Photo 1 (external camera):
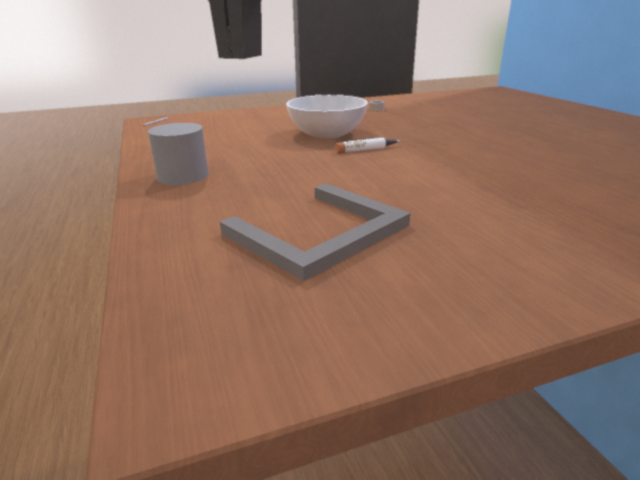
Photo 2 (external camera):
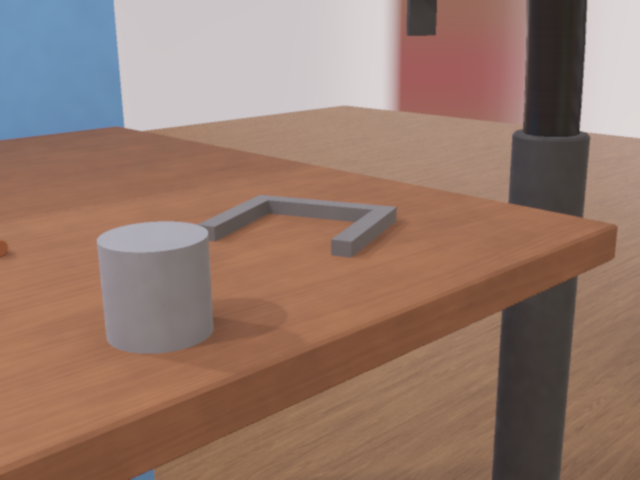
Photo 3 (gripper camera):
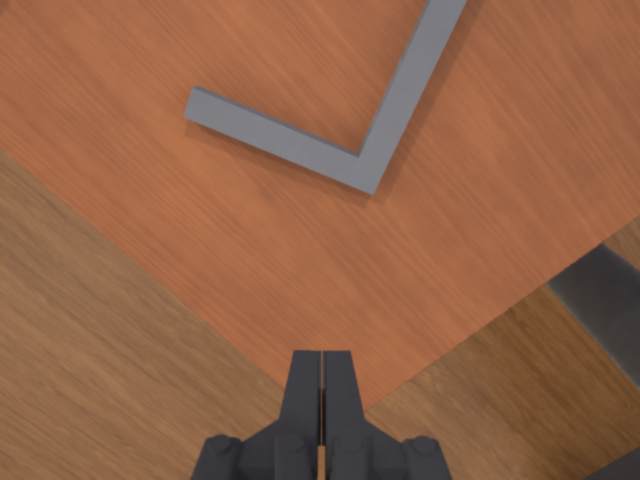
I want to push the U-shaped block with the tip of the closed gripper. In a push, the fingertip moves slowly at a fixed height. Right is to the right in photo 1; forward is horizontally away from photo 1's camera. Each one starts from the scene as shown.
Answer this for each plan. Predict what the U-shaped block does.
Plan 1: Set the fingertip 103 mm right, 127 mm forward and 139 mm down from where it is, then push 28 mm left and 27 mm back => It slides along with almost no turn.
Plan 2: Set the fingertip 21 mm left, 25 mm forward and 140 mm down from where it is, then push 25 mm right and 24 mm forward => It slides along with almost no turn.
